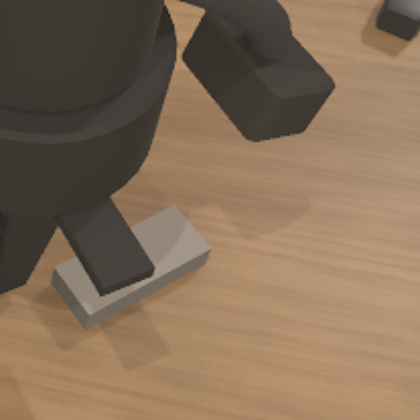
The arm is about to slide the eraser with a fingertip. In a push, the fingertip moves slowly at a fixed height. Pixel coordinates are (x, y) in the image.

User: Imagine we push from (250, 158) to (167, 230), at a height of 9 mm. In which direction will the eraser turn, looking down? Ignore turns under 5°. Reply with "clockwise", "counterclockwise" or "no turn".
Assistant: no turn
